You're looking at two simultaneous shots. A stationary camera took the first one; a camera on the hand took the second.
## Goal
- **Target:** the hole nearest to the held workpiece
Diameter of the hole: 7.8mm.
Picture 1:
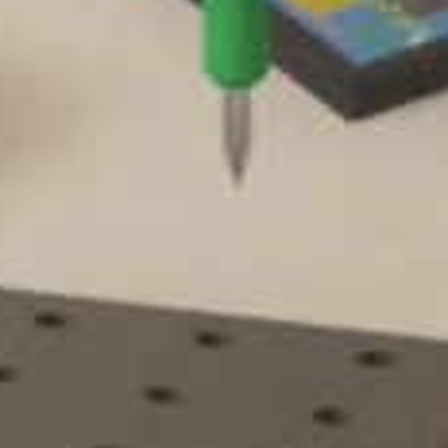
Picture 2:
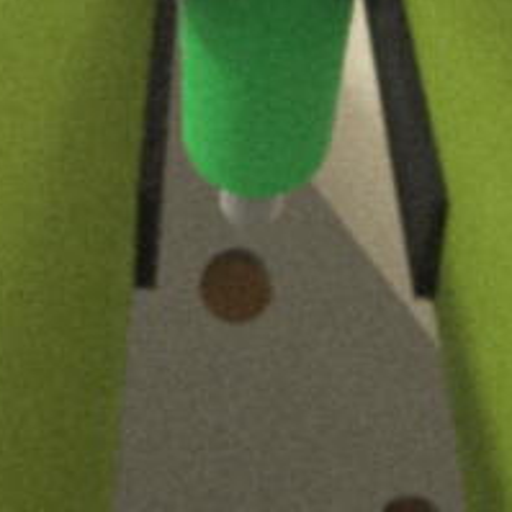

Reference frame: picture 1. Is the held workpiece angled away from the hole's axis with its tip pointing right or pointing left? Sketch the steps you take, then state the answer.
Tip at (237, 187)
30 mm back along its center line: (235, 14)
If it were straight, that would be at (240, 14)
The difference has a component of 5.0 px left
At about 6.09 px/mm, that's 5.0 / 6.09 = 0.8 mm
Its tail end leans asin(0.8 / 30) = 2° that way, so its tip points right
So: Right
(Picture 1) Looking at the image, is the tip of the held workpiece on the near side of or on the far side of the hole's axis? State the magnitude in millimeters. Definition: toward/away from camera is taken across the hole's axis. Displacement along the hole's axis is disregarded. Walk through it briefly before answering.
Picture 1: tip at (237, 187), hole at (214, 339)
Picture 2: tip at (248, 236), hole at (236, 285)
Let g be the gap along the axis, d the offset away from picture 1's camera, and s the offset to the right in picture 1
s ≈ 3.6 mm
In picture 1 it looks 25.4 mm out along the axis: 0.94 g + 0.34 d = 25.4
In picture 2 it looks 3.9 mm out along the axis: 0.33 g + 0.8 d - 0.5 s = 3.9
Solving: g = 28.7 mm, d = -4.7 mm
So: Near side, 4.7 mm
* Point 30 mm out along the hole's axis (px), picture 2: (251, 163)
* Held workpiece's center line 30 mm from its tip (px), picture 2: (263, 58)
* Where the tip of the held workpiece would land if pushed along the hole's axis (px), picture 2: (234, 345)
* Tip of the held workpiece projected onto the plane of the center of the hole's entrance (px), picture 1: (235, 349)
